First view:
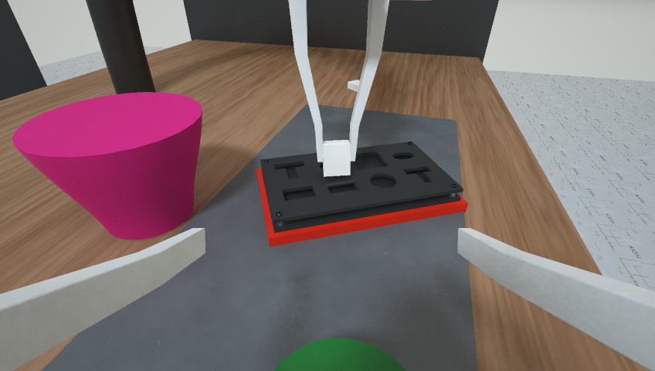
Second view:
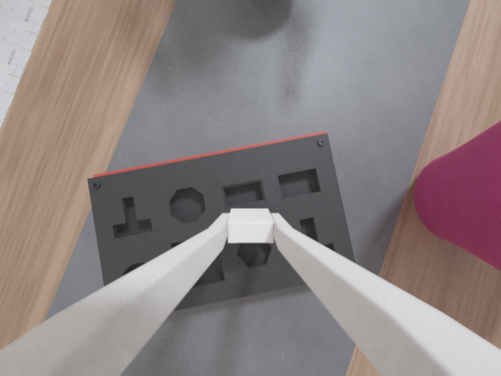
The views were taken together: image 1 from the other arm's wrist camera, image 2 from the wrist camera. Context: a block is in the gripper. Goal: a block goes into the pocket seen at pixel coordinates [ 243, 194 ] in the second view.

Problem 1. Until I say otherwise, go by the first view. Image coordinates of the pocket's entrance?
(342,186)
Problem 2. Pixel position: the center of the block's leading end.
(336,174)
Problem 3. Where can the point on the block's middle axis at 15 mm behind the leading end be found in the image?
(336,157)
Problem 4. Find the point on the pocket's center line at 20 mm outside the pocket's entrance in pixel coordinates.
(343,165)
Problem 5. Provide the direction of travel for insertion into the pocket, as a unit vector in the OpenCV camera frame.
[-0.01, 0.83, 0.56]
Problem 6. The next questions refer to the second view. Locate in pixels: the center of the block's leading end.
(249,216)
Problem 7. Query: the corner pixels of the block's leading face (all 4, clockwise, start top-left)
(232,209), (266,209), (266,224), (232,224)
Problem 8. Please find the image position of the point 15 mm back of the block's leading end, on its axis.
(250,224)
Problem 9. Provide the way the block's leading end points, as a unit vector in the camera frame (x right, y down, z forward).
[-0.03, -0.14, 0.99]
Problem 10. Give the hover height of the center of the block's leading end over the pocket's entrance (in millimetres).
3.6 mm
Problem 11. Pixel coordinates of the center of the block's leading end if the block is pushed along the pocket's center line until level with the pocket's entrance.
(249,216)
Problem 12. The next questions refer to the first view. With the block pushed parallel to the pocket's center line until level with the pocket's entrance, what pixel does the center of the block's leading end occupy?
(336,177)
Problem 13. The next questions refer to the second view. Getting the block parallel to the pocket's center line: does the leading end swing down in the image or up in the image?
Down
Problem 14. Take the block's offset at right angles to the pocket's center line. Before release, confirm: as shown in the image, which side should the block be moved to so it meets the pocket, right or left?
Left
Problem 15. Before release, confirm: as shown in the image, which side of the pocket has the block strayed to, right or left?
Right
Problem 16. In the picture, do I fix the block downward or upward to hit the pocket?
Fix it upward in the picture.
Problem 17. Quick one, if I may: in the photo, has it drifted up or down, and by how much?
Down, 14.2 mm
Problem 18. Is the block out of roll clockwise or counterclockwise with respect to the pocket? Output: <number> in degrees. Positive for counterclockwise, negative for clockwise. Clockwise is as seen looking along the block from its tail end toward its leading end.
-11.0
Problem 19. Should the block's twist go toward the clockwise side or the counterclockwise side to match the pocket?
counterclockwise
